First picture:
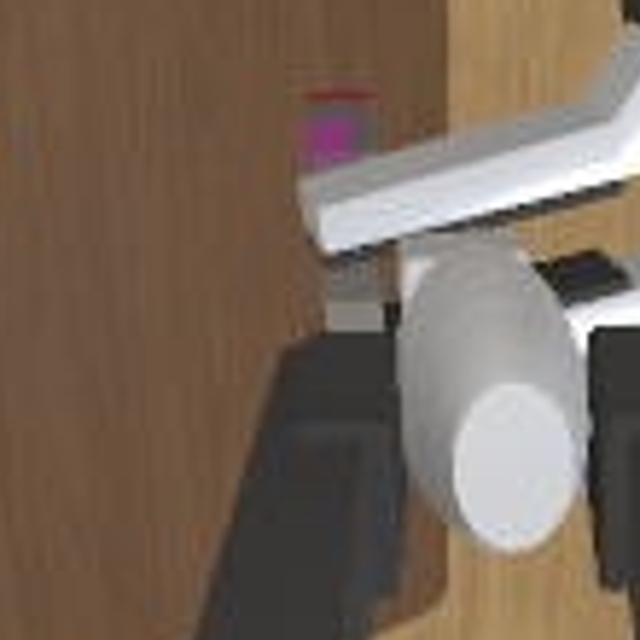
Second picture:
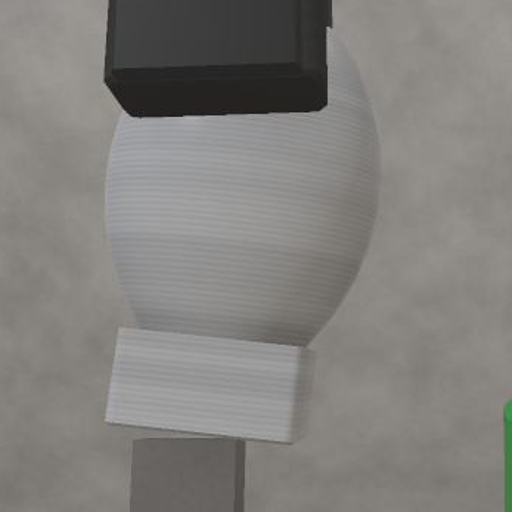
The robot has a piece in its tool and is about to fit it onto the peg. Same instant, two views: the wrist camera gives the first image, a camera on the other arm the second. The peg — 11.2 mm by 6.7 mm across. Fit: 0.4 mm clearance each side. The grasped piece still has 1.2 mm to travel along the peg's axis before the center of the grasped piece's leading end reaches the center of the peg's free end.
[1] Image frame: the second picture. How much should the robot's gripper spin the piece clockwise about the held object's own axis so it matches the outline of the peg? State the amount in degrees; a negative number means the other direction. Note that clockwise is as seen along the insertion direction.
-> 0
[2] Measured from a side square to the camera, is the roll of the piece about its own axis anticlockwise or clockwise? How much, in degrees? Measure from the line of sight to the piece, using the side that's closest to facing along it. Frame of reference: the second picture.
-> clockwise, 11 degrees
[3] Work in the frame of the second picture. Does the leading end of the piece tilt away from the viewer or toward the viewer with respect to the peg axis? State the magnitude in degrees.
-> away, 2 degrees
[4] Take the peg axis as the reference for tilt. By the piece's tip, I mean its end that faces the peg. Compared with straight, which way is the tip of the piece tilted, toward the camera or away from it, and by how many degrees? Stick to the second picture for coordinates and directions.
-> Away from the camera, 2°
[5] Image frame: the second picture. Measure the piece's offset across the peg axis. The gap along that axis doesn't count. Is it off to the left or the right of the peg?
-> right
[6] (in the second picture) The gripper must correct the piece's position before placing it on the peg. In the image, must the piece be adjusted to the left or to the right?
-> To the left
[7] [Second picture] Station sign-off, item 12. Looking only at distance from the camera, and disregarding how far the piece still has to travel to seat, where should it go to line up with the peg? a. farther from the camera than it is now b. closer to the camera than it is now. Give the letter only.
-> a
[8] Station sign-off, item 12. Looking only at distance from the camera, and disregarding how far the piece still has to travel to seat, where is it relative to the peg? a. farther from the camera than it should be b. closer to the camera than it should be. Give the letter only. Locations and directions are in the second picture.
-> b
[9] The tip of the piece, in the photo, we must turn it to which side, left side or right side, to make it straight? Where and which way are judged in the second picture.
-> right
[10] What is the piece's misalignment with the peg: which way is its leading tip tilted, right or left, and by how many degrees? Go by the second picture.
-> Left, 6 degrees
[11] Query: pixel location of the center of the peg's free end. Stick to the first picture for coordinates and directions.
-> [356, 345]
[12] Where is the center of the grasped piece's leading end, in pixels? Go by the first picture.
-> [459, 306]
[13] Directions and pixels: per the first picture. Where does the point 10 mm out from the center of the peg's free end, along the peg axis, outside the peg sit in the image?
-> [359, 387]
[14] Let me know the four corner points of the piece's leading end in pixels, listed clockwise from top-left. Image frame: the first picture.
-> [396, 235], [514, 226], [520, 373], [405, 383]
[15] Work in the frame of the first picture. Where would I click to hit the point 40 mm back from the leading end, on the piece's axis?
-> [510, 457]
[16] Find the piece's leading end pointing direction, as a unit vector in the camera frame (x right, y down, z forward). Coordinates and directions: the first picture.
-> [-0.16, -0.29, 0.94]
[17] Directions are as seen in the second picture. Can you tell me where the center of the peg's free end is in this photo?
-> [190, 438]
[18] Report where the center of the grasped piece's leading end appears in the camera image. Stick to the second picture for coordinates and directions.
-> [211, 431]
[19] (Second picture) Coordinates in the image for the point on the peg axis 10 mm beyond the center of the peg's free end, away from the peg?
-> [194, 348]
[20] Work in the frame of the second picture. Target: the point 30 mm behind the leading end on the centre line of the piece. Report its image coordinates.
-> [250, 139]
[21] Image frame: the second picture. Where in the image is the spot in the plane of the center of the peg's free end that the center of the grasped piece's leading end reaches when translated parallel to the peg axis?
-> [211, 443]
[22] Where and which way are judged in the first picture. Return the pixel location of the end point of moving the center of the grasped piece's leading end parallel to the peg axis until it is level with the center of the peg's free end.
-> [458, 301]
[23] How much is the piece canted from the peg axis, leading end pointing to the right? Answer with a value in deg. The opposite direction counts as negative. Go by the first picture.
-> -2
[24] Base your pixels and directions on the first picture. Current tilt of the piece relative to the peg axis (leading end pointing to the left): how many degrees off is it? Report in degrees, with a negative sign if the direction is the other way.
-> +2
